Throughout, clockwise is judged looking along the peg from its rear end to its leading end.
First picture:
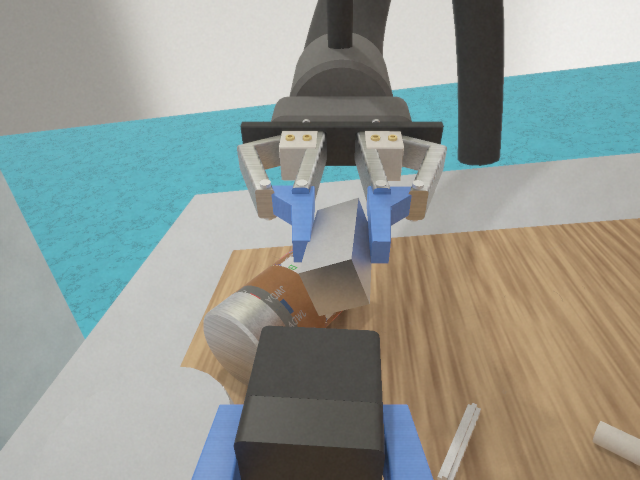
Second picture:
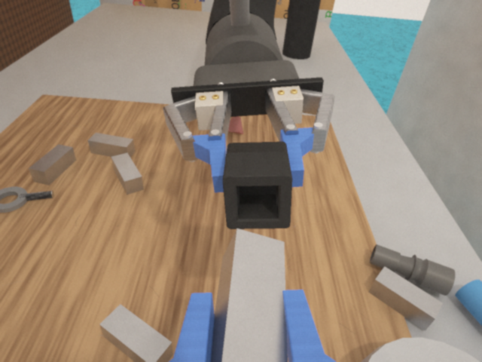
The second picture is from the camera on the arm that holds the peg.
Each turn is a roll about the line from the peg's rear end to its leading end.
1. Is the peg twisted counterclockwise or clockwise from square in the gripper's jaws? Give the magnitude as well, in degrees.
Clockwise, 21°
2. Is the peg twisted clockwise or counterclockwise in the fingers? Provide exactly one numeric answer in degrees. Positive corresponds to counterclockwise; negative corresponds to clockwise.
-21
